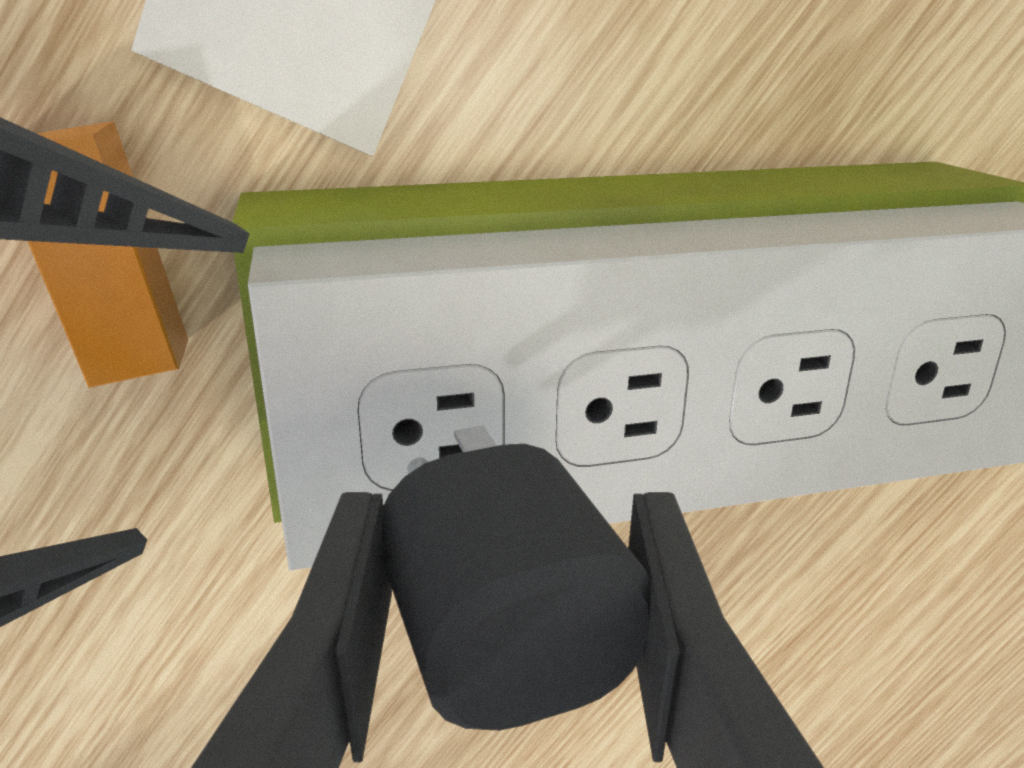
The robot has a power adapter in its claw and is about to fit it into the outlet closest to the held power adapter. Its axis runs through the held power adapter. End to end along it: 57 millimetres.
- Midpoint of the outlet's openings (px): (433, 429)
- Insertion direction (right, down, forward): [-0.24, -0.41, 0.88]
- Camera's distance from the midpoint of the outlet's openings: 17.7 cm
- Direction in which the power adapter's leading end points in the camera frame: [-0.35, -0.42, 0.84]
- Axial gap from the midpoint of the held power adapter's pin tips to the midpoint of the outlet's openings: 14.9 mm
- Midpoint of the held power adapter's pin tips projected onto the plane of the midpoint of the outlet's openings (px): (434, 427)
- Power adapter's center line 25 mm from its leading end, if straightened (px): (468, 531)

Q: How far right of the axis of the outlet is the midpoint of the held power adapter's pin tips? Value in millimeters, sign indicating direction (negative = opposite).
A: 0.2

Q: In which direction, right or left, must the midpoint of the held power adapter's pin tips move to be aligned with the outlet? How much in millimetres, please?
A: Left, 0.2 mm

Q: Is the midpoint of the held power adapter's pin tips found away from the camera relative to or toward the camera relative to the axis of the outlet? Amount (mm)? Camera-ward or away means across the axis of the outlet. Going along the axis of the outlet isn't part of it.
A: Toward, 0.5 mm

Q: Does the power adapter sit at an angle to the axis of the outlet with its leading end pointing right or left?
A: Left

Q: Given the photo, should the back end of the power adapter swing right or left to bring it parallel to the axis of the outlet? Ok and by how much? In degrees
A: Left, 6°

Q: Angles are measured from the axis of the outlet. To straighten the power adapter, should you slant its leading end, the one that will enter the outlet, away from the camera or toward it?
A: away

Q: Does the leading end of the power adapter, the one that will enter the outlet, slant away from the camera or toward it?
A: toward
